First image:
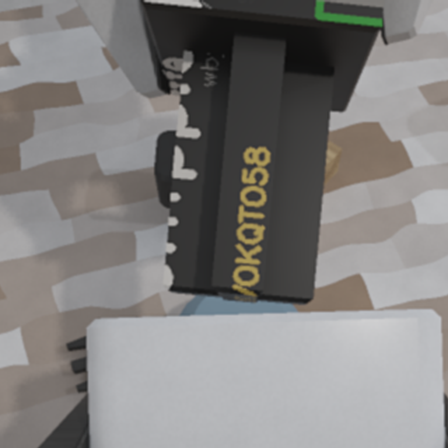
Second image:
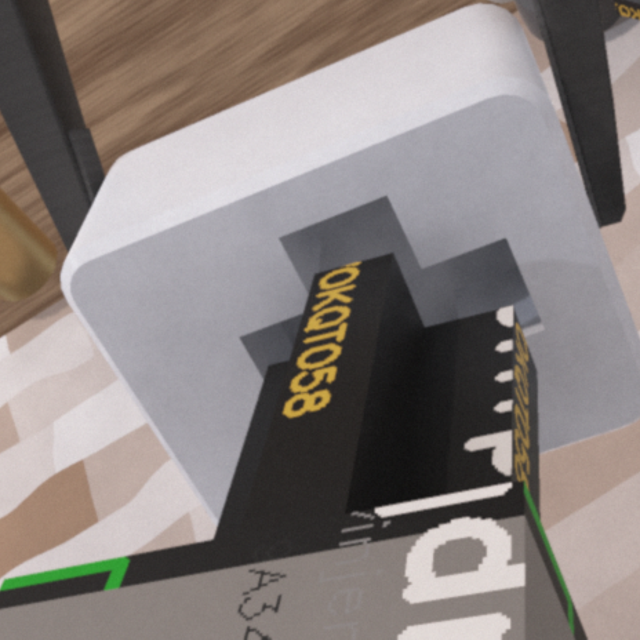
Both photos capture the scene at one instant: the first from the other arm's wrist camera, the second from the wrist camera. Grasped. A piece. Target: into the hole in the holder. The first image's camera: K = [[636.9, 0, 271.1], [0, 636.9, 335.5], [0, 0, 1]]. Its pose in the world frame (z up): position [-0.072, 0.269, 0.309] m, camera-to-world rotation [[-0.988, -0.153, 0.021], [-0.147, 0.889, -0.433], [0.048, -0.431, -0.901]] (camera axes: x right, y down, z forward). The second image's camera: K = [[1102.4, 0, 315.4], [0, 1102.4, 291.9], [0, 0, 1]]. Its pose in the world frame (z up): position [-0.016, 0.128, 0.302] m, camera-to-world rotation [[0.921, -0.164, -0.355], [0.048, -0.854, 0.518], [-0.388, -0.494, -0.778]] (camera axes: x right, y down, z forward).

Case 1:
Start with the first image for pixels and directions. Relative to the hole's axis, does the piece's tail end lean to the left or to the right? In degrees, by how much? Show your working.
Tip at [238, 298]
50 mm back along its center line: [257, 87]
If it were straight, that would be at [231, 86]
The difference has a component of 25.8 px to the right
At about 4.25 px/mm, that's 25.8 / 4.25 = 6.1 mm
Its tail end leans asin(6.1 / 50) = 7° that way, so its tip points to the left
=> Right, 7 degrees
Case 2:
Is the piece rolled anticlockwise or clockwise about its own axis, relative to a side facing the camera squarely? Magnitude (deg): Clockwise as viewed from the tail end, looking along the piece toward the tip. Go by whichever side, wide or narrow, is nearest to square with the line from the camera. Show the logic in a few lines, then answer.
Across its tip, its midline runs from [170, 292] to [306, 304]
Square to the camera, that would run from [170, 292] to [305, 304]
So it's rolled about 1° clockwise
=> Clockwise, 1 degree
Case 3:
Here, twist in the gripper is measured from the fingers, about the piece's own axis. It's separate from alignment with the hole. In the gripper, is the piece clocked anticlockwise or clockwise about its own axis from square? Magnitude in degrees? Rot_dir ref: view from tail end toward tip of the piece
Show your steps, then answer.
Across its tip, its midline runs from [170, 292] to [306, 304]
Square in the fingers, that would run from [178, 294] to [303, 303]
So it's rolled about 22° anticlockwise
=> Anticlockwise, 22 degrees
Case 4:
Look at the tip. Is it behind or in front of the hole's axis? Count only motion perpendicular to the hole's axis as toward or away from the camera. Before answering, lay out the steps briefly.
The first image: tip at [238, 298], hole at [241, 317]
The second image: tip at [400, 363], hole at [390, 333]
Let g be the gap along the axis, d the offset away from the first image's camera, and s the offset to the right in the first image
s ≈ -0.6 mm
In the first image it looks 4.6 mm out along the axis: 1.0 g - 0.02 d = 4.6
In the second image it looks 4.0 mm out along the axis: 0.54 g + 0.79 d + 0.28 s = 4.0
Solving: g = 4.6 mm, d = 2.1 mm
=> Behind
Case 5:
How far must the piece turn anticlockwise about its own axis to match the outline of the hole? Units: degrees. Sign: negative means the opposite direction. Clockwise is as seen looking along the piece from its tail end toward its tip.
+3
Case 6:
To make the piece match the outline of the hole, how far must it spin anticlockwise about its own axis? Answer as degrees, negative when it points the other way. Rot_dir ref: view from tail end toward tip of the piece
+3
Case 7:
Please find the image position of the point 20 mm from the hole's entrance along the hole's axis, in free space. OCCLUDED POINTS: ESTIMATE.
[239, 231]
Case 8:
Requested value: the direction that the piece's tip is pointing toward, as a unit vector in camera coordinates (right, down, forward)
[-0.09, 1.00, 0.00]
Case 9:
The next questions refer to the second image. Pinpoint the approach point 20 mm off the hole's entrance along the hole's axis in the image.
[393, 422]
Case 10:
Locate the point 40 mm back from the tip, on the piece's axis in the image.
[366, 590]
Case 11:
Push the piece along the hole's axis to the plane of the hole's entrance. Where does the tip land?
[399, 344]
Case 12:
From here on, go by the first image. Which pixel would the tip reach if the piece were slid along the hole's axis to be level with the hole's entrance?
[239, 318]
